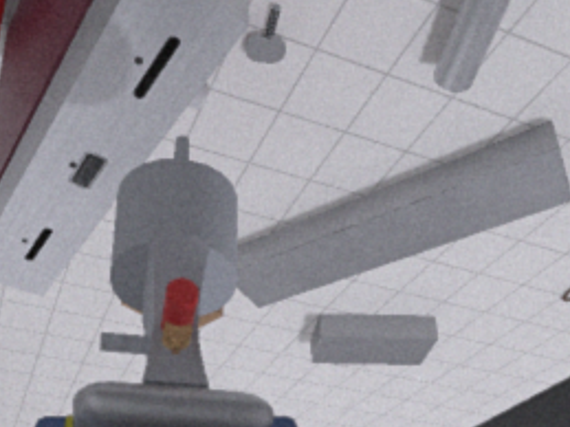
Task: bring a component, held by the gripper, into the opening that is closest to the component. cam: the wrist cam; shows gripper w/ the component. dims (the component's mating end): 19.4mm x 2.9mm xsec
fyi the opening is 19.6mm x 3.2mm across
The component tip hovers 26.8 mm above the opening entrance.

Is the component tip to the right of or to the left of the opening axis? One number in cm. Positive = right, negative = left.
0.61
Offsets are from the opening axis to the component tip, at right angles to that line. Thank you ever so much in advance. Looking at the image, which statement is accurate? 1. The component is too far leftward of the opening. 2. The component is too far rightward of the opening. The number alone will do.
2
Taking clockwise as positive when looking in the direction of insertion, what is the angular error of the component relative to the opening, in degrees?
-25°
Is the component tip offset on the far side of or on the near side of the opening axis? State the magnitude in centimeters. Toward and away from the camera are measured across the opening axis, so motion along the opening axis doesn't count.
0.28 cm to the far side
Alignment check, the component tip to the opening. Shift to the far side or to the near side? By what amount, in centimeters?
0.28 cm to the near side
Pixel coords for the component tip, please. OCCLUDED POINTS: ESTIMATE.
(178, 167)
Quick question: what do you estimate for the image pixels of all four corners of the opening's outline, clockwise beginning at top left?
(170, 34), (182, 41), (142, 100), (130, 94)
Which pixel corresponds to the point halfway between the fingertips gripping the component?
(167, 421)
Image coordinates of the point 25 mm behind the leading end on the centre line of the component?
(174, 258)
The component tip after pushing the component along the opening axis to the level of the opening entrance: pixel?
(180, 80)
